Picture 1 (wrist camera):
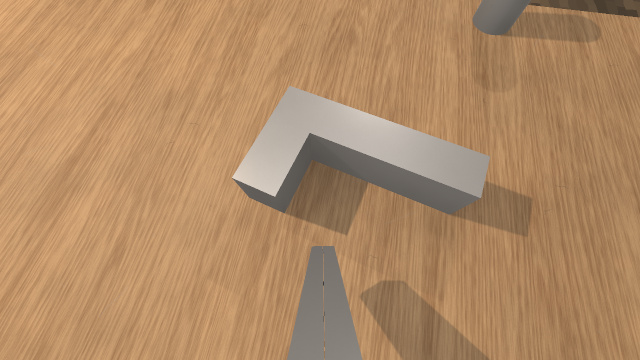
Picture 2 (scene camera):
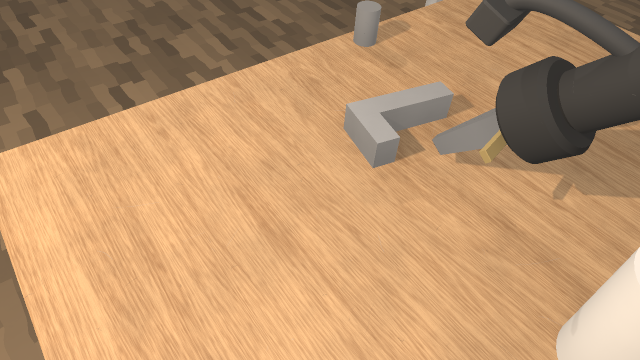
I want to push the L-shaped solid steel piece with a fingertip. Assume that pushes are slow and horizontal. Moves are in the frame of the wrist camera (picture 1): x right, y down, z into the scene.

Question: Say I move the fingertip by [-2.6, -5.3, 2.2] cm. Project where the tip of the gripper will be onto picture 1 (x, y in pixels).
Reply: [276, 152]

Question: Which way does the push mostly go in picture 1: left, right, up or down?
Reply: up

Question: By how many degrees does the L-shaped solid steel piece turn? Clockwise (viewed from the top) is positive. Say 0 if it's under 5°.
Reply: 22

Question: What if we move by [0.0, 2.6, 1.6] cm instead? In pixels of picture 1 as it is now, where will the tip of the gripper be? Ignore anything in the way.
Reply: [322, 299]

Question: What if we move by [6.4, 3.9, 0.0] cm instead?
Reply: [459, 343]

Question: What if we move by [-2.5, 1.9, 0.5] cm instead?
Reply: [271, 296]

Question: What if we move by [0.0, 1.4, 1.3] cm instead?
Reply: [322, 278]
